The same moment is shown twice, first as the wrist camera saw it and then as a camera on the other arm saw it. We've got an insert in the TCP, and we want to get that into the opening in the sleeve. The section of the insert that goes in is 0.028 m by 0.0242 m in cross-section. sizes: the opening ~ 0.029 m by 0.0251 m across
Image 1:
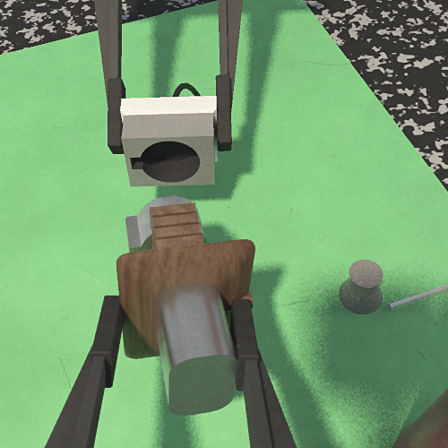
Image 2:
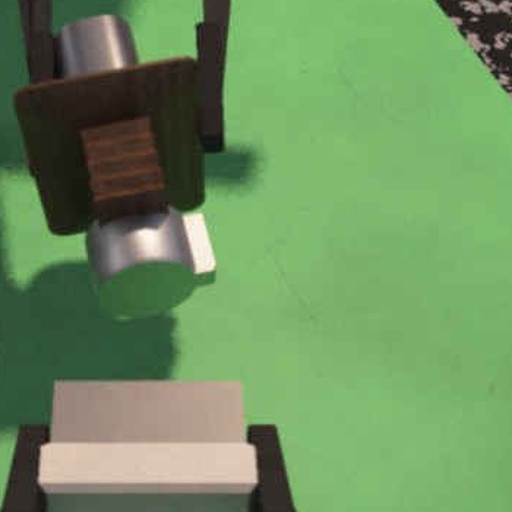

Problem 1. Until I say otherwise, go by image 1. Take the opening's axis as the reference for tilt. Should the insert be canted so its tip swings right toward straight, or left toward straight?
Right

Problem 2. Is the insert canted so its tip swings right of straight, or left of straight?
Left

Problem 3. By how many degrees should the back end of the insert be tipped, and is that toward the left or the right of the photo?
10°, toward the left.

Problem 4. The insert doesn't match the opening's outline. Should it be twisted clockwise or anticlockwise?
anticlockwise

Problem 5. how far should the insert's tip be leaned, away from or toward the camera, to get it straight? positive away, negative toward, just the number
-6°

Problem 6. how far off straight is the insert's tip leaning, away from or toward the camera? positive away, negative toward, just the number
+6°

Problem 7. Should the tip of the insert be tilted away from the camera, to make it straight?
No

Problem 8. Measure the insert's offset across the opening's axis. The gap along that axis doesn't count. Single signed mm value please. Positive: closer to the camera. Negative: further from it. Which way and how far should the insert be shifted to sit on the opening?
-3

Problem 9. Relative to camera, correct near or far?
Far

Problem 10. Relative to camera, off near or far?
Near
